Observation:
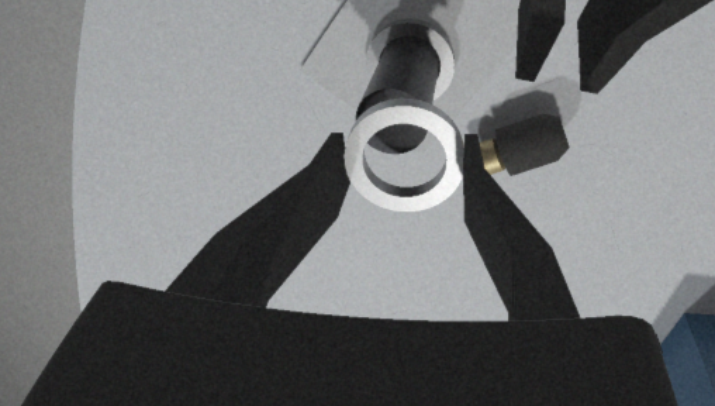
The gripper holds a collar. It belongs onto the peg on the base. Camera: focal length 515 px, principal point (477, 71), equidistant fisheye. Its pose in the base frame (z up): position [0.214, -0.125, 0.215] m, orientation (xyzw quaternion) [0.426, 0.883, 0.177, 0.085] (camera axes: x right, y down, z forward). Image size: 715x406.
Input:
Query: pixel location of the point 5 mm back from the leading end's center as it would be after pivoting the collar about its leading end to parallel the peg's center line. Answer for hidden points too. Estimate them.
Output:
(403, 160)
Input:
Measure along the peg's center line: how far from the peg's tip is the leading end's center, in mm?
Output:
9.5 mm
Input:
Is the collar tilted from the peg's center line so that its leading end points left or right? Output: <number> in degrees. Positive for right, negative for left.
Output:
-4
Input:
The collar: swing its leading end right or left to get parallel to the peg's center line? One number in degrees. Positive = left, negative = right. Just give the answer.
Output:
-4
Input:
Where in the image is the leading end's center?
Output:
(405, 152)
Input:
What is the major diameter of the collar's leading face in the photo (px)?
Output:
116 px
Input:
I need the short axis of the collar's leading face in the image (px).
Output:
102 px
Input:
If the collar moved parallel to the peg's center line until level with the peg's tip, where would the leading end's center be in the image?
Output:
(408, 137)
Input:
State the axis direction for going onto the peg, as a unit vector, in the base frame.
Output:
[0.00, 0.00, -1.00]
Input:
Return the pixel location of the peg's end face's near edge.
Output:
(400, 90)
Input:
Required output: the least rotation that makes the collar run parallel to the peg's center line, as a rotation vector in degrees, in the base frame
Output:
[2, 5, 0]
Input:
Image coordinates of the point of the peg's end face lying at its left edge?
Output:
(356, 112)
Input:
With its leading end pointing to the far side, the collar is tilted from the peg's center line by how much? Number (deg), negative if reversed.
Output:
4
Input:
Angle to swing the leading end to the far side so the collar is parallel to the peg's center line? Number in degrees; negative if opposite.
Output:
-4
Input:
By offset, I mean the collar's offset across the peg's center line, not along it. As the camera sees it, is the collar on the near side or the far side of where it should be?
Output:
the far side
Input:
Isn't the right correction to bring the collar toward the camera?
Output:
Yes
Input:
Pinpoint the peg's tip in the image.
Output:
(391, 122)
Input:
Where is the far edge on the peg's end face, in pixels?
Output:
(383, 152)
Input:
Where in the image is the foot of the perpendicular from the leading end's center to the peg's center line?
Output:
(387, 136)
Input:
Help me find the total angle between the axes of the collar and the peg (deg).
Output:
6 degrees
